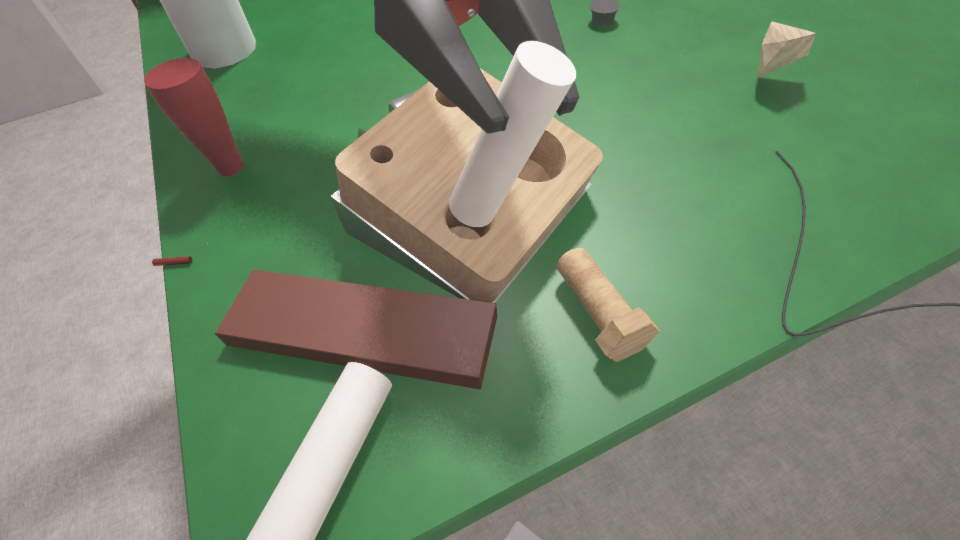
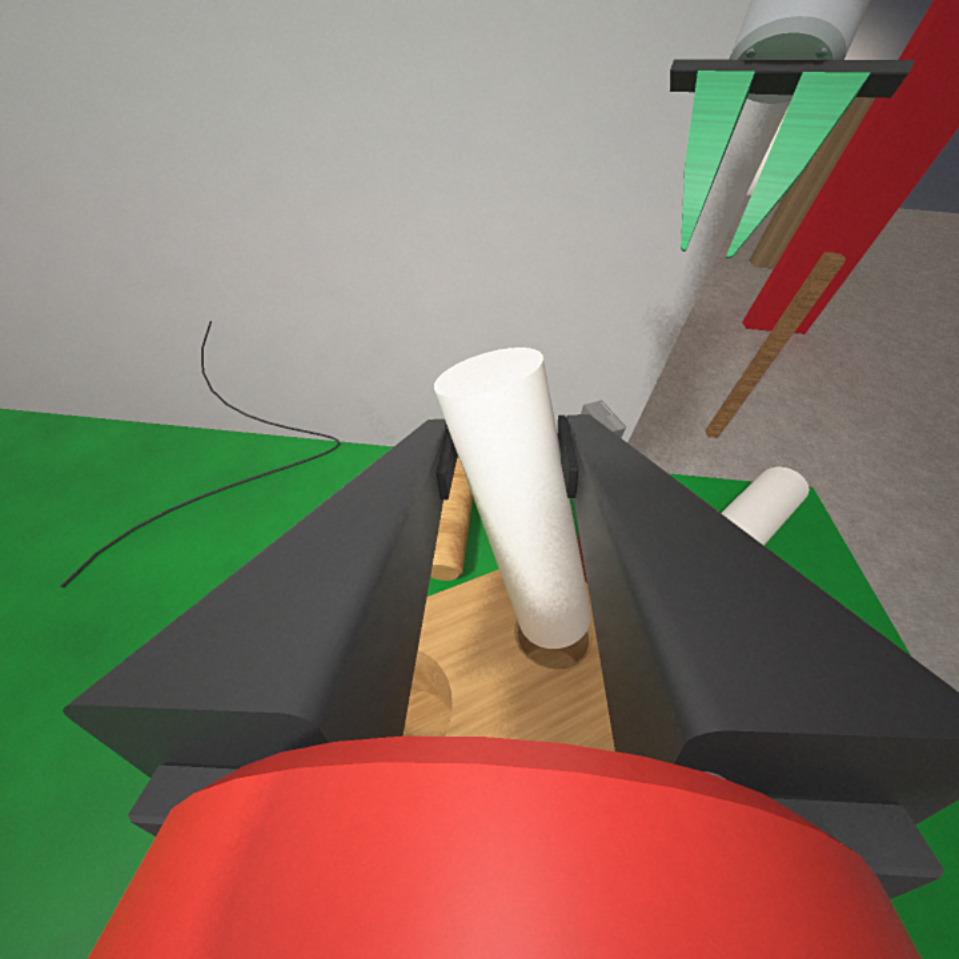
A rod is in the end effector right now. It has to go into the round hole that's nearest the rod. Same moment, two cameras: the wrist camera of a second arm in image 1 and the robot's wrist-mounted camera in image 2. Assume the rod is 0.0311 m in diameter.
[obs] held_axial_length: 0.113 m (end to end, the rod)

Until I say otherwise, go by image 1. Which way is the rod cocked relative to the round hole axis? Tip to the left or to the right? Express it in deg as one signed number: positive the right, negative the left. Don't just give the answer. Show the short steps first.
Tip at (471, 207)
50 mm back along its center line: (499, 154)
If it were straight, that would be at (485, 159)
The difference has a component of 12.8 px to the right
At about 1.75 px/mm, that's 12.8 / 1.75 = 7.3 mm
Its back end leans asin(7.3 / 50) = 8° that way, so its tip points to the left
So: -8
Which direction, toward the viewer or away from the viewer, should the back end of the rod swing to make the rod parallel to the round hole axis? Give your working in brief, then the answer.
Tip at (471, 207)
50 mm back along its center line: (499, 154)
If it were straight, that would be at (485, 159)
The difference has a component of 9.4 px away from the viewer
At about 1.36 px/mm, that's 9.4 / 1.36 = 6.9 mm
Its back end leans asin(6.9 / 50) = 8° that way, so its tip points toward the viewer
So: Toward
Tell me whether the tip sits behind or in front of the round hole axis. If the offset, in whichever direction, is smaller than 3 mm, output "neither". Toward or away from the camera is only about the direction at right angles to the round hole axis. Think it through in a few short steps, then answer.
Image 1: tip at (471, 207), round hole at (469, 217)
Image 2: tip at (553, 615), round hole at (552, 632)
Let g be the gap along the axis, d the offset away from image 1's camera, and s the offset to the right in image 1
s ≈ 0.0 mm
In image 1 it looks 6.8 mm out along the axis: 0.55 g + 0.83 d = 6.8
In image 2 it looks 6.9 mm out along the axis: 0.57 g - 0.71 d + 0.42 s = 6.9
Solving: g = 12.2 mm, d = 0.1 mm
So: neither
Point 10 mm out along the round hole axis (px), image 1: (471, 209)
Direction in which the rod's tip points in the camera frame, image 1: [-0.33, 0.52, 0.79]
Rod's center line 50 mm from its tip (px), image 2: (531, 532)
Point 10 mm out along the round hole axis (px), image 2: (553, 618)
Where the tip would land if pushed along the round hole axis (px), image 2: (552, 632)
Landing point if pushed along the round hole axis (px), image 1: (469, 217)
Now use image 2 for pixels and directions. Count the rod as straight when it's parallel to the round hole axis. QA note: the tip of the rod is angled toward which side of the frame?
Right
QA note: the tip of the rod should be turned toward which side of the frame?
Left
